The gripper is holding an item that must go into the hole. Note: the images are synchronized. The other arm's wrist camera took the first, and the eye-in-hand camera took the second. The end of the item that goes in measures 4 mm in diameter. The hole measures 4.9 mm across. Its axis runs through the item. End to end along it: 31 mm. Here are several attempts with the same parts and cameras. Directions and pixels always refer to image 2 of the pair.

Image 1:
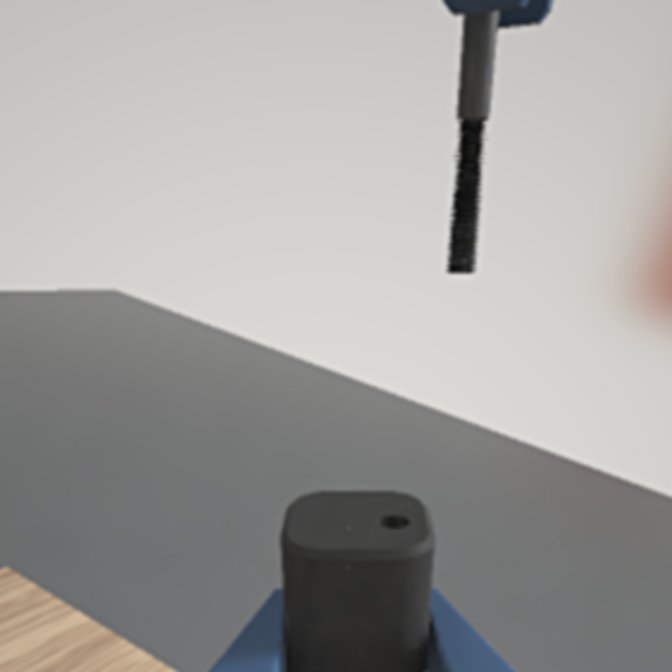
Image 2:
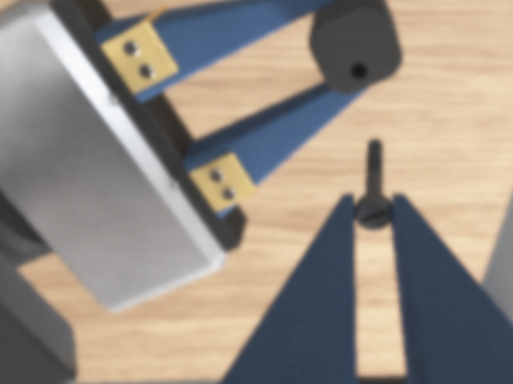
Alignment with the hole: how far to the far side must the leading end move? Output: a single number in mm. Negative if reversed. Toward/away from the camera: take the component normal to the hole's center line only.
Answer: -6.8
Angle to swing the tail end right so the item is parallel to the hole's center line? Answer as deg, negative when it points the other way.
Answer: 3
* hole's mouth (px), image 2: (358, 71)
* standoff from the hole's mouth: 35.5 mm

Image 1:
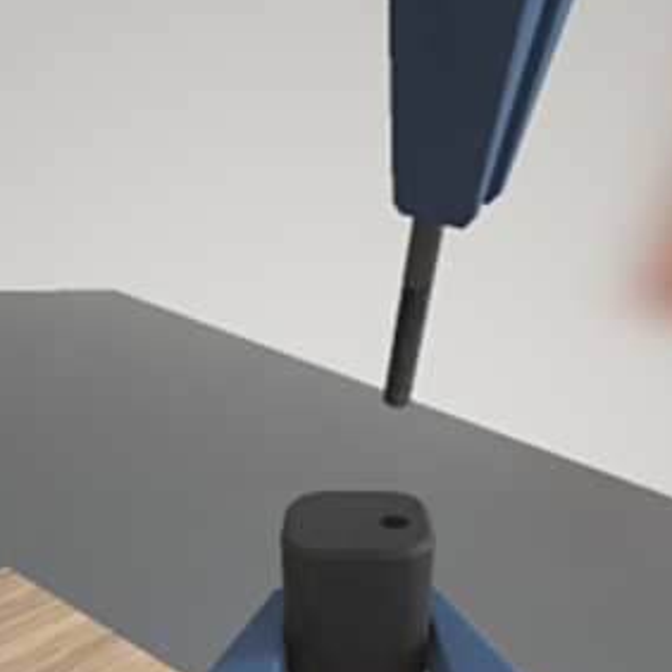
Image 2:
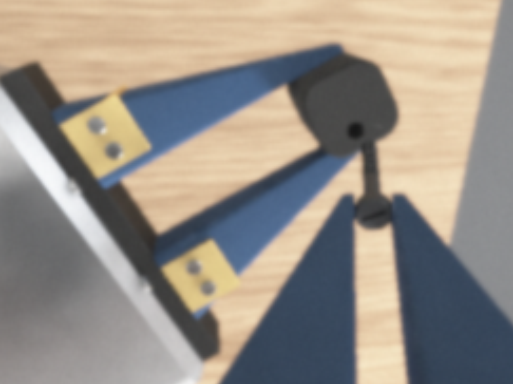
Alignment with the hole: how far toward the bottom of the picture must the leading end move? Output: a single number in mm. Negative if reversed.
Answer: -0.1
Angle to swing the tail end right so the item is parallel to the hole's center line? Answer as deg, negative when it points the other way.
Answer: 12
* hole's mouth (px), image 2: (355, 131)
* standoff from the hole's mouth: 19.1 mm

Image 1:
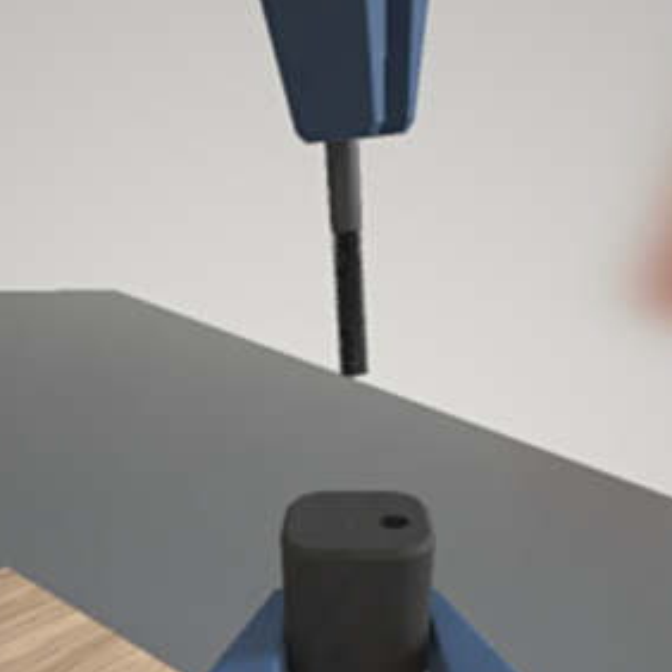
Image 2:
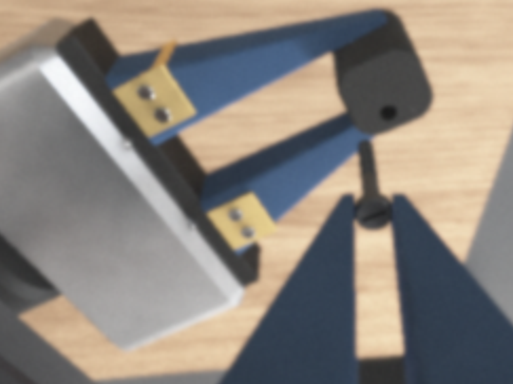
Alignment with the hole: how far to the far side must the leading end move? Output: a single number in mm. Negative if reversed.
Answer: 5.0
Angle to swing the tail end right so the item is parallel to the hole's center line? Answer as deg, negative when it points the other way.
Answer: 2
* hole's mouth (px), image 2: (388, 113)
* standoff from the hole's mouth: 24.3 mm

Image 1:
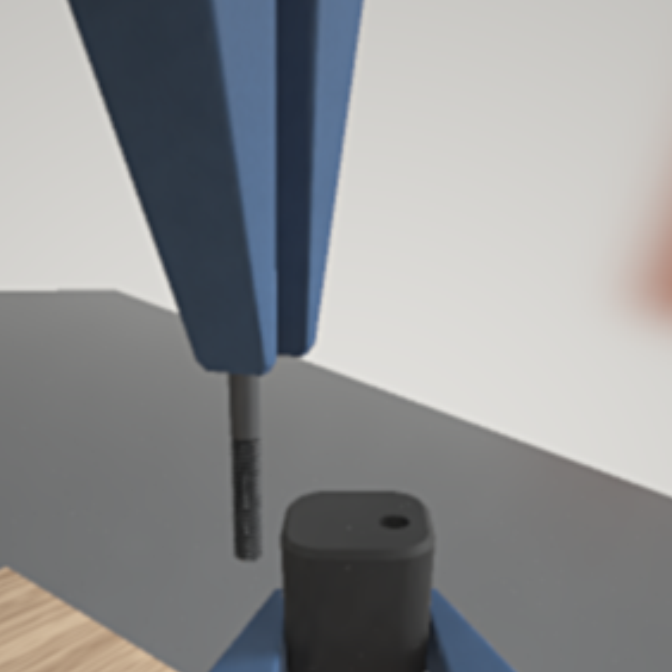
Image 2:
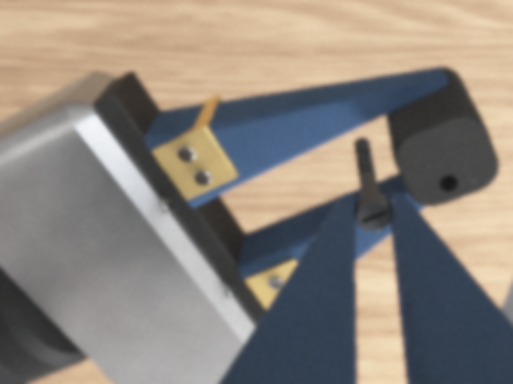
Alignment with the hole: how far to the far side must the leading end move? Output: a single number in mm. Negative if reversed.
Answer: 17.1
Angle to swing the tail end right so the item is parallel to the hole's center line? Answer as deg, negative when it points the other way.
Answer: -2
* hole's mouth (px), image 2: (448, 183)
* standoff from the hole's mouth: 2.0 mm

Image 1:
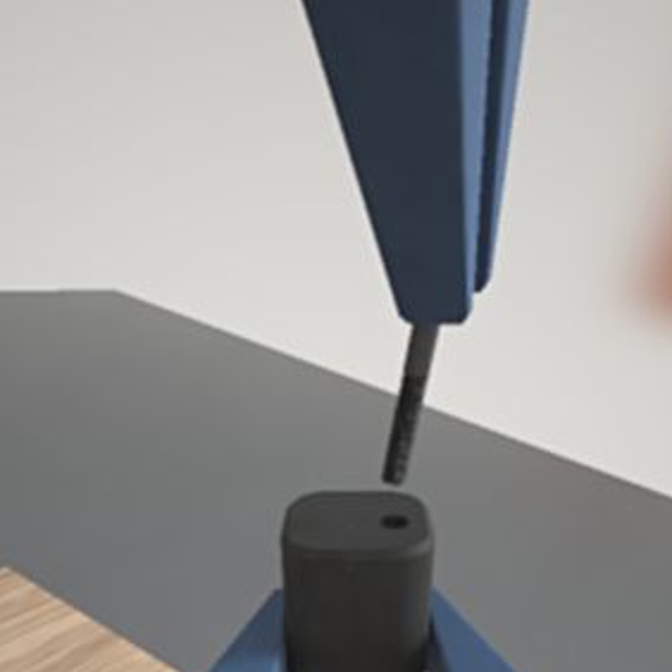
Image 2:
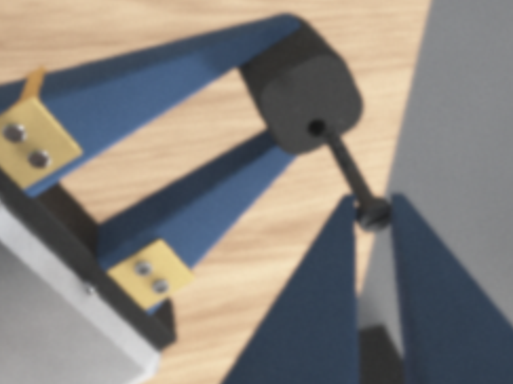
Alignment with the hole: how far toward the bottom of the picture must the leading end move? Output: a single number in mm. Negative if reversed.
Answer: 1.1
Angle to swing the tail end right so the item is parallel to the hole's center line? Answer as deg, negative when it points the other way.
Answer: -1
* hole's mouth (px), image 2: (316, 128)
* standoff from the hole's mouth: 6.0 mm
